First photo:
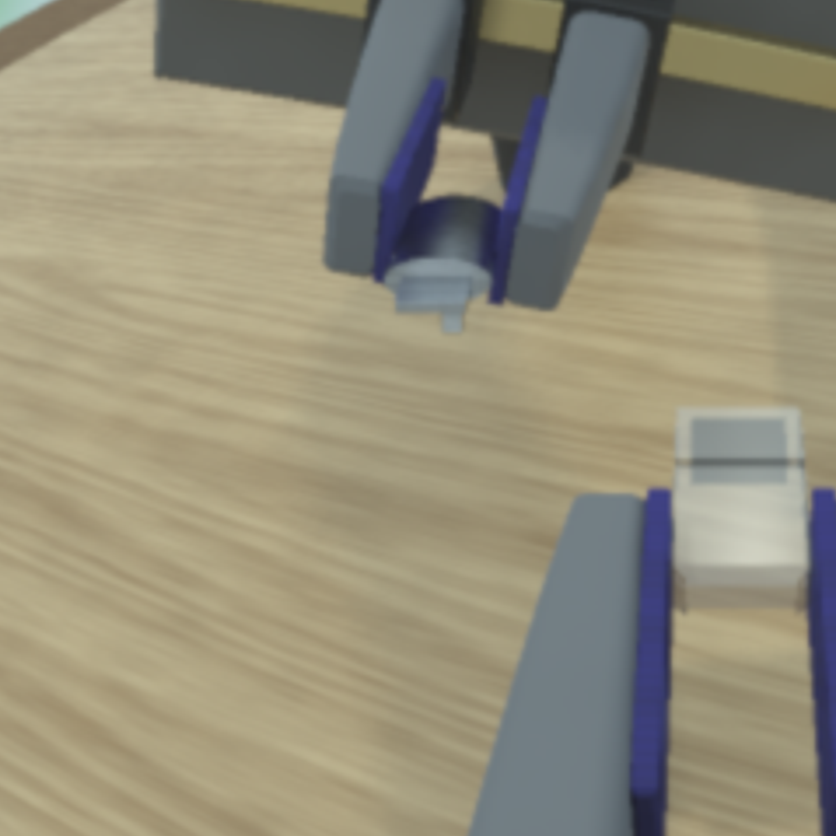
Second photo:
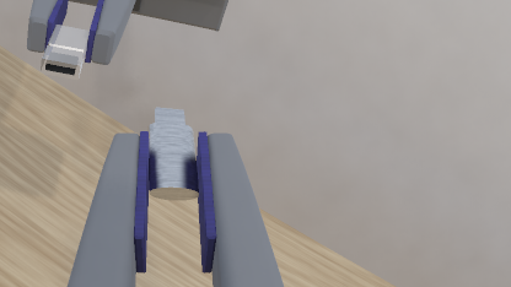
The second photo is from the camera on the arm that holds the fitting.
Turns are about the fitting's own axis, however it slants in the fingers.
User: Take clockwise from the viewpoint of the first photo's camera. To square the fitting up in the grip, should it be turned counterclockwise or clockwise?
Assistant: Clockwise

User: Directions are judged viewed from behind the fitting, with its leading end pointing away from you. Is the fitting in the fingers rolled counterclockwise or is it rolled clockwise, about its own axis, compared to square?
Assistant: Clockwise

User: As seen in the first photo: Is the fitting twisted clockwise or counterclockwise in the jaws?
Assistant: Counterclockwise

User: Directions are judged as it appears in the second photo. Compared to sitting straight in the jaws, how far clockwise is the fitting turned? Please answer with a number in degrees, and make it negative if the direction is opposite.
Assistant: 10
